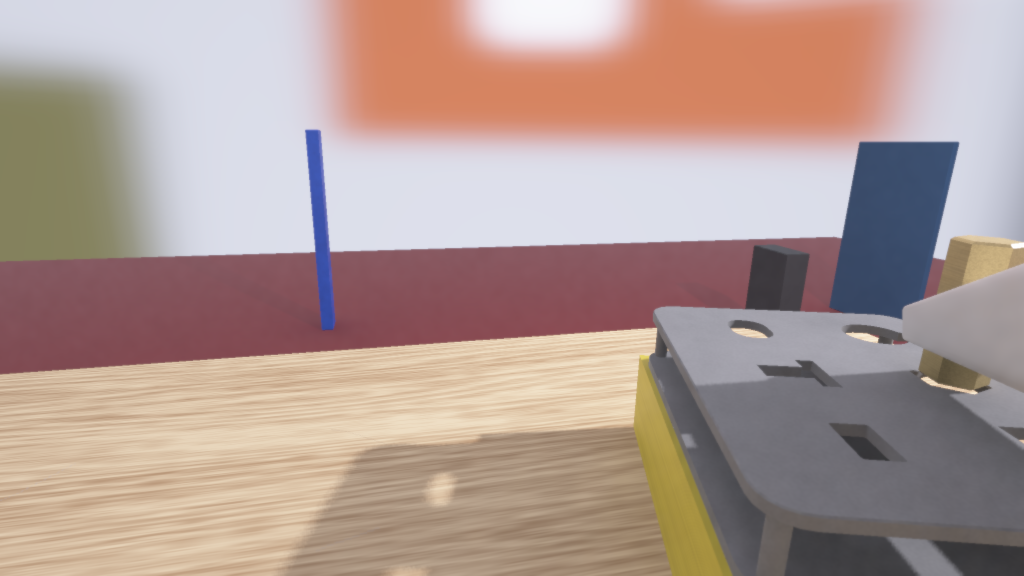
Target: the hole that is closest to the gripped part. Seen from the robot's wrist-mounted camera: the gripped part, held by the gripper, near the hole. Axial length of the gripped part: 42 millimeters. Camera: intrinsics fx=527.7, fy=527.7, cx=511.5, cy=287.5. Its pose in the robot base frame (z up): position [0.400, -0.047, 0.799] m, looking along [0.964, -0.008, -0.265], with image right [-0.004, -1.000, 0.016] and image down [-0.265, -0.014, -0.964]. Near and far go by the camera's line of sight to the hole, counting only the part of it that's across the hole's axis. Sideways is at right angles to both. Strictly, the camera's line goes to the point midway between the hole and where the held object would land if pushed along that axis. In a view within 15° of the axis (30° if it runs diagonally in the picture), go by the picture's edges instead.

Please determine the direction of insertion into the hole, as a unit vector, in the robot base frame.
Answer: [0.00, 0.00, -1.00]
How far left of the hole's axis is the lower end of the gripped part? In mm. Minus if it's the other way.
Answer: -0.6
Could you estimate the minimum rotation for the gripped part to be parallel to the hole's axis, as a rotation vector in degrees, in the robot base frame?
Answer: [0, 0, 0]
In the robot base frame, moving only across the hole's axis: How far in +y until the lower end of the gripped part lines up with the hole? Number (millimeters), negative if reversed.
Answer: 0.4
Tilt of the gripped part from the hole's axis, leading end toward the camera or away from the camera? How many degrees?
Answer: Away, 0.2°
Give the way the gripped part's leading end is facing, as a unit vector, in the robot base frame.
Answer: [0.01, 0.00, -1.00]
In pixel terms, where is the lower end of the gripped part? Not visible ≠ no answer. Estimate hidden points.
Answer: (952, 379)
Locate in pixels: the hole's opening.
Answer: (949, 379)
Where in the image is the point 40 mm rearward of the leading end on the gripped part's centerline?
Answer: (987, 245)
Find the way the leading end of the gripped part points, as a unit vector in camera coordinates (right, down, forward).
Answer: [-0.02, 0.96, 0.27]
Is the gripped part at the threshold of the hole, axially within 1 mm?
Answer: Yes
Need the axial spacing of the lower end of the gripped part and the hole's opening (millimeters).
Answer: 0.2 mm
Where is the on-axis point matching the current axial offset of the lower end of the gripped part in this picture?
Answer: (949, 378)
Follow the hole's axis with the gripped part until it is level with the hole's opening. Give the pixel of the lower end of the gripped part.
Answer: (951, 379)
